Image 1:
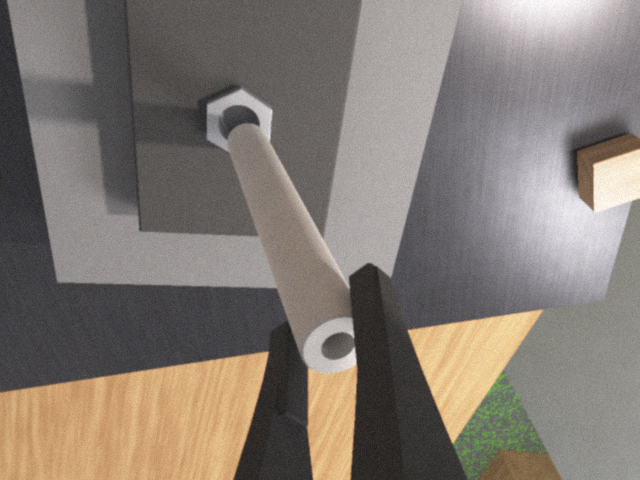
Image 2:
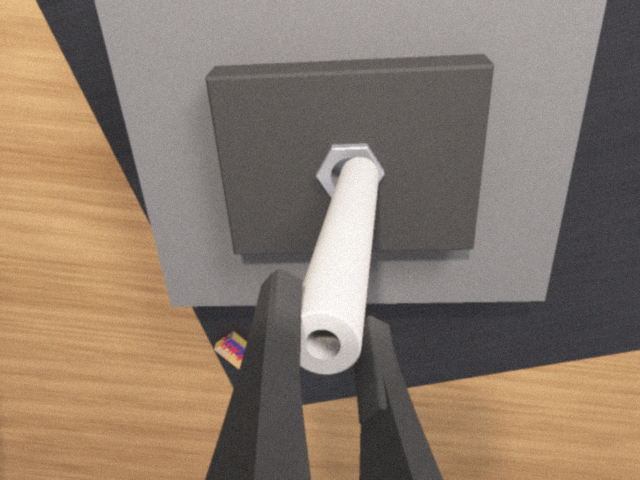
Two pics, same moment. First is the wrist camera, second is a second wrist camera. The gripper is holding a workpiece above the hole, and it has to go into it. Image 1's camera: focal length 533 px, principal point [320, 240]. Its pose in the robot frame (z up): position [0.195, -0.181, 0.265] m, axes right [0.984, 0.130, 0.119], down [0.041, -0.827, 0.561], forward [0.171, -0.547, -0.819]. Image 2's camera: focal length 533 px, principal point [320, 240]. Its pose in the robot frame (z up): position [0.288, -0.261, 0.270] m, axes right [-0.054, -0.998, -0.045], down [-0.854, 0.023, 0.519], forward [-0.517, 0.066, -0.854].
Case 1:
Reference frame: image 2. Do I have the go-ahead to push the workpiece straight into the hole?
No. Tilt the workpiece's tail end 4 deg to the right and 8 deg away from the viewer, pivoting on its tip. Move the workpiece 4 mm to the left and 3 mm away from the viewer. Then guide it straight in.
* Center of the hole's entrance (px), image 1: [239, 125]
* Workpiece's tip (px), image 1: [247, 142]
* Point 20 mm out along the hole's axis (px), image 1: [238, 147]
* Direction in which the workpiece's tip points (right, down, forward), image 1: [-0.27, -0.49, 0.83]
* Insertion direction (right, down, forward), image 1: [-0.12, -0.56, 0.82]
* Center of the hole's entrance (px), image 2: [350, 176]
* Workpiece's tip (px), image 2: [359, 175]
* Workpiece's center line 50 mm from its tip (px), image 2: [349, 222]
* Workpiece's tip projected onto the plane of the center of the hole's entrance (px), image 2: [359, 168]
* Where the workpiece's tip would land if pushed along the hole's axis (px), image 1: [247, 134]
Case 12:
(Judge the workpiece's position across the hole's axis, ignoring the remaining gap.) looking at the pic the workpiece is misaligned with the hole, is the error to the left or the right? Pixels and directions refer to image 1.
to the right
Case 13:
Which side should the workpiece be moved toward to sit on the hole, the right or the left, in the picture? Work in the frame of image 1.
left
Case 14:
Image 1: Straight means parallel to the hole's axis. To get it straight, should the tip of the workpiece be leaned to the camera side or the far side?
Lean it 4° to the camera side.
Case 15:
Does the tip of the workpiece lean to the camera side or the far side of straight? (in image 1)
It leans to the far side, by 4°.
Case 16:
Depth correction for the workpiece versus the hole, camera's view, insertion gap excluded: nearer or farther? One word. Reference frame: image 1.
nearer
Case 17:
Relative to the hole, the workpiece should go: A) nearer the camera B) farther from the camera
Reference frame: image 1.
A
